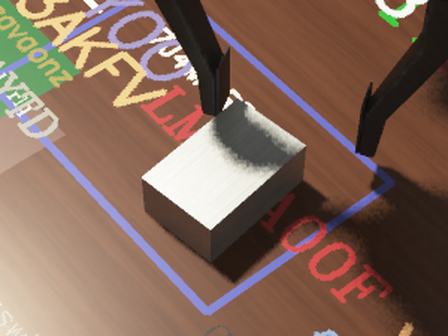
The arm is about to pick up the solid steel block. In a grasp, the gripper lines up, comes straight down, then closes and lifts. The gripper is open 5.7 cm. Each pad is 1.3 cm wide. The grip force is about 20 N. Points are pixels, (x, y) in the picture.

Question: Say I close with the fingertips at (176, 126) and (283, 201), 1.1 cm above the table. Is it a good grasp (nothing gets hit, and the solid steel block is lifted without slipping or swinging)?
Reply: Yes.
